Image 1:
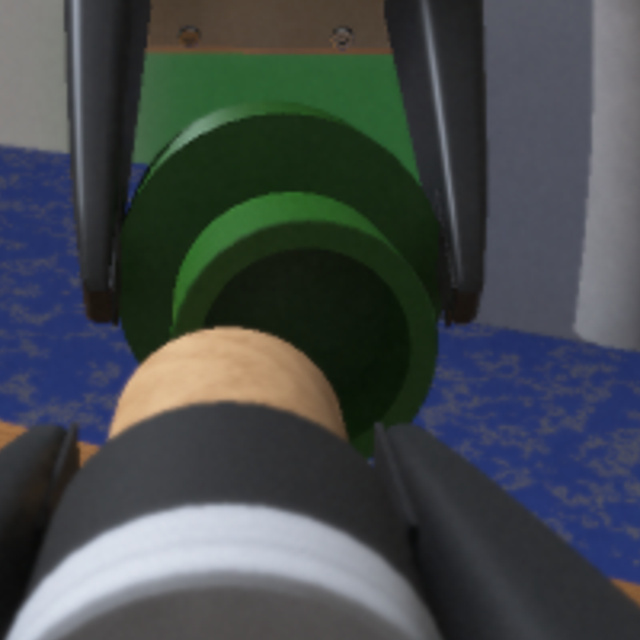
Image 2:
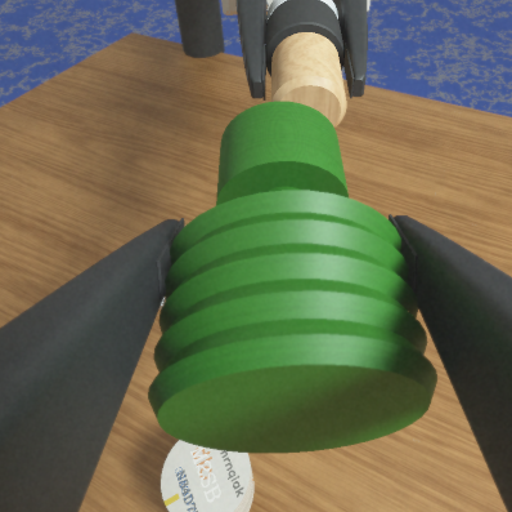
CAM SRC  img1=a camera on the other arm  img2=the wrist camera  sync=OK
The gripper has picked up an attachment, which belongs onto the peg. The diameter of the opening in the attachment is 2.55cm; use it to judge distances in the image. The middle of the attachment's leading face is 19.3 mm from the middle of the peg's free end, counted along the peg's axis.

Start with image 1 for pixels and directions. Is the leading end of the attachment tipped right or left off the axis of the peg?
right

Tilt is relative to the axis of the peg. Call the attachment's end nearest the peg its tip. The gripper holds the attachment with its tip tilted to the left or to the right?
The tip is tilted to the right.

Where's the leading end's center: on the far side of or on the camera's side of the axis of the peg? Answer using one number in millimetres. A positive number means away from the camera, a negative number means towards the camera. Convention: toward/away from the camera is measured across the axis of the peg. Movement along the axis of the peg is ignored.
-1.8

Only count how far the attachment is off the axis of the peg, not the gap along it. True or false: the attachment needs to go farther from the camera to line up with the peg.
True

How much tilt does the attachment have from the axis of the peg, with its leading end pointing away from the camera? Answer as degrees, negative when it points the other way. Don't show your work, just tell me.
-1

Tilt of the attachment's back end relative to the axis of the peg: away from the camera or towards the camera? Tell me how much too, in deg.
1 deg away

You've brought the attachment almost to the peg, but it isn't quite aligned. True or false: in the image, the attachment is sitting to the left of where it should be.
False

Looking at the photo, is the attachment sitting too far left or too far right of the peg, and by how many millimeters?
Too far right, 9.3 mm
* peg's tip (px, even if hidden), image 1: (228, 431)
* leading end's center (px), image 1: (305, 352)
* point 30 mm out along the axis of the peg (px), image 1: (229, 348)
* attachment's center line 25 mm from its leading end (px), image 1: (288, 303)
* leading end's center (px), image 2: (279, 147)
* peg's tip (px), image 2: (309, 112)
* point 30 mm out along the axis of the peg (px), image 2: (314, 182)
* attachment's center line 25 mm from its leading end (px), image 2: (283, 219)
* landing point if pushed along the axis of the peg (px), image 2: (279, 105)
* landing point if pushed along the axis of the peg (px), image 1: (316, 407)

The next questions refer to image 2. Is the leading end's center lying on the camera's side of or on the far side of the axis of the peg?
camera's side

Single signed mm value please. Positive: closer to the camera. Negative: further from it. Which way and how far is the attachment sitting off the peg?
3.0
